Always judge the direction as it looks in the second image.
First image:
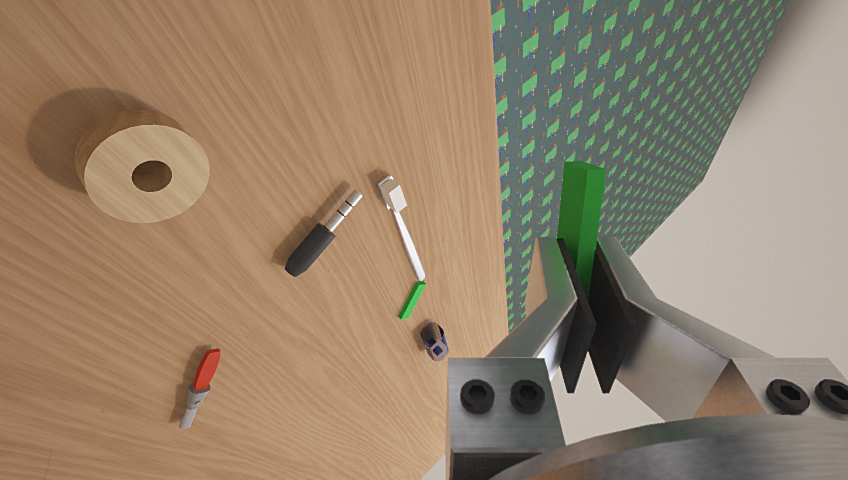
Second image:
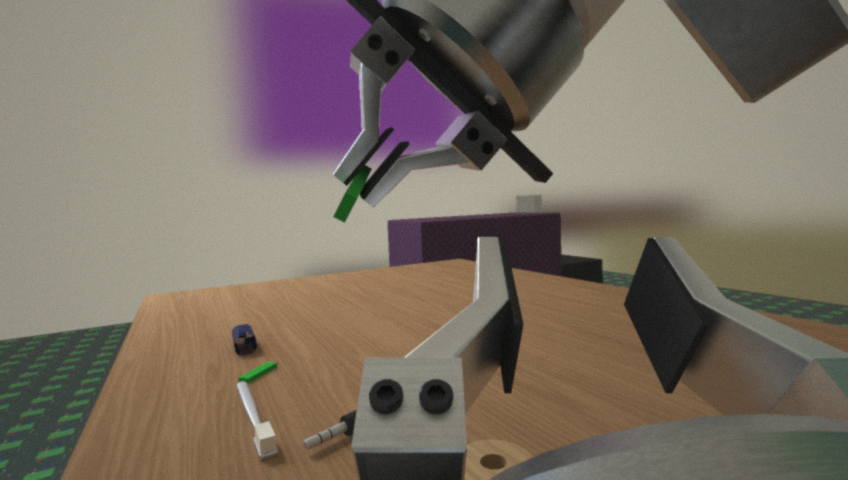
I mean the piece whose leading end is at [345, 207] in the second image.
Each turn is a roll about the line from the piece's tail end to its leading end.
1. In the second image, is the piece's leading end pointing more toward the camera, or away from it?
toward

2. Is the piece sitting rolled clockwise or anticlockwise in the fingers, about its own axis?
anticlockwise
